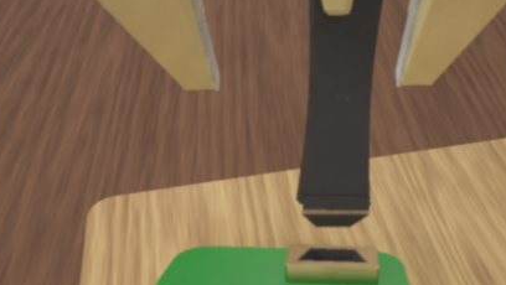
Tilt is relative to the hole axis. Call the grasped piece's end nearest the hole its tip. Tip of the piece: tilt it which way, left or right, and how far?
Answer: 2° to the right

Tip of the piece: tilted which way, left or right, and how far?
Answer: 2° to the left

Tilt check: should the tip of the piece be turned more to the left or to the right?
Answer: right

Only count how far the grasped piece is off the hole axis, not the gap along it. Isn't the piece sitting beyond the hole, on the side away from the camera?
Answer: No

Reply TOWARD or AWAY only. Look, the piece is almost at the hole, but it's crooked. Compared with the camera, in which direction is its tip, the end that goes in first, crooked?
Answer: TOWARD

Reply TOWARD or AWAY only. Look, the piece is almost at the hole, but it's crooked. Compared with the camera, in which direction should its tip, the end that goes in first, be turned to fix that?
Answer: AWAY
